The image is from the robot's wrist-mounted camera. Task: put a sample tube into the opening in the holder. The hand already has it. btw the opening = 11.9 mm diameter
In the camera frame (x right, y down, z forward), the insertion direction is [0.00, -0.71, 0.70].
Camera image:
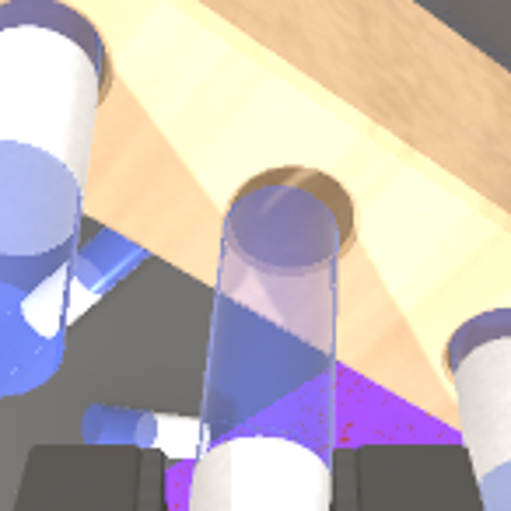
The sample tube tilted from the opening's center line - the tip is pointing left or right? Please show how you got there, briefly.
Tip at (281, 228)
30 mm back along its center line: (264, 459)
If it were straight, that would be at (286, 459)
The difference has a component of 22.7 px left
At about 12.58 px/mm, that's 22.7 / 12.58 = 1.8 mm
Its rear end leans asin(1.8 / 30) = 3° that way, so its tip points right
=> right
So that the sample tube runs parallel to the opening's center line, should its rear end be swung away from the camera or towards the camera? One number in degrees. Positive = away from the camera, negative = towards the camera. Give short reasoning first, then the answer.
If it were straight, the sample tube would be seen about 37° from end-on
It's seen about 37° from end-on
Its rear end leans 37 - 37 = 0°
=> 0
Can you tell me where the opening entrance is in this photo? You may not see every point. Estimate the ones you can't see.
(291, 222)
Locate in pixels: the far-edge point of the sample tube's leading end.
(282, 269)
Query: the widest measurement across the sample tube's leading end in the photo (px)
104 px
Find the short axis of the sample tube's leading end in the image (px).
83 px
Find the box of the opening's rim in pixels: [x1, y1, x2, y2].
[229, 170, 354, 271]
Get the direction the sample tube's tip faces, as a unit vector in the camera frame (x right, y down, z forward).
[0.06, -0.72, 0.70]
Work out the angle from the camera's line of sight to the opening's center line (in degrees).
37°
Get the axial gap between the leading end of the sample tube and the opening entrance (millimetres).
2.1 mm
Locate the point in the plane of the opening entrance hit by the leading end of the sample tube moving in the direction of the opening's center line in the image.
(280, 215)
